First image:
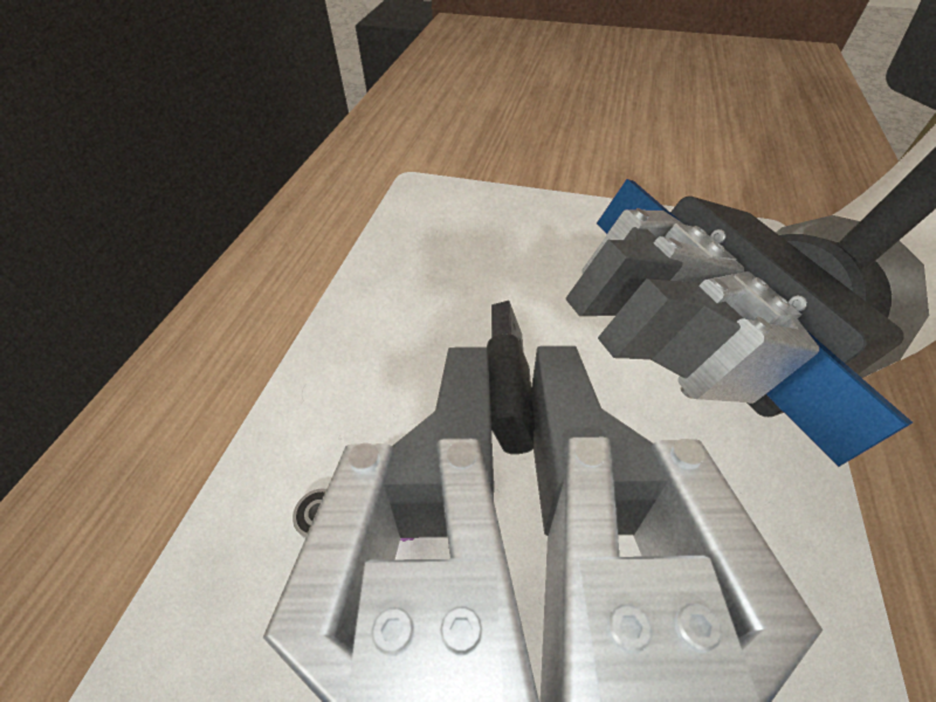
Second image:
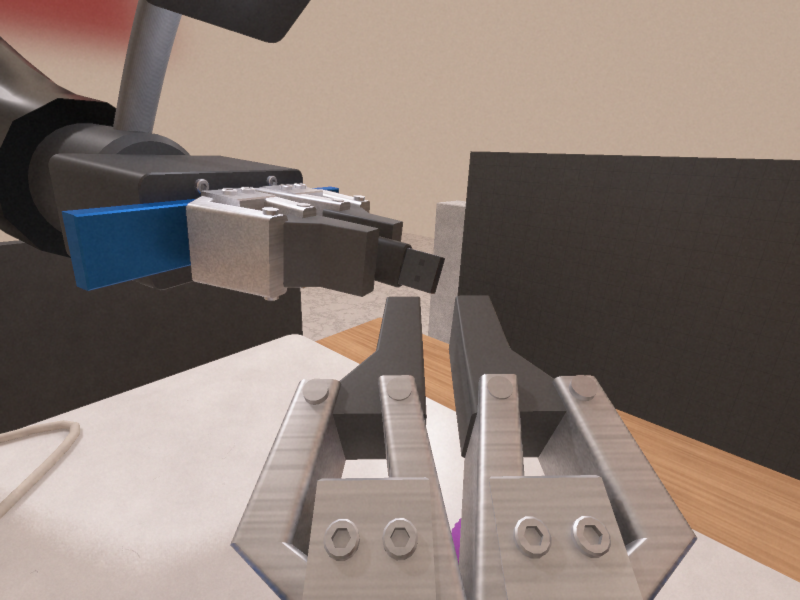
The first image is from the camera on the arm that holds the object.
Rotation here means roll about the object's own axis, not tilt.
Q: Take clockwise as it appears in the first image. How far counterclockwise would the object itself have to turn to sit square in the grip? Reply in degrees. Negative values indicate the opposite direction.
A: -19
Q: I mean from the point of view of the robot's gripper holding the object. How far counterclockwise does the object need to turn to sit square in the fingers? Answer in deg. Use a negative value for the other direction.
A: -19
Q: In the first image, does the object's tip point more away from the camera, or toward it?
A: Away
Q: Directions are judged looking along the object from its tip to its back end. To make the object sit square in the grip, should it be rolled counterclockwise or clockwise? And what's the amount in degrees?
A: 19 deg counterclockwise
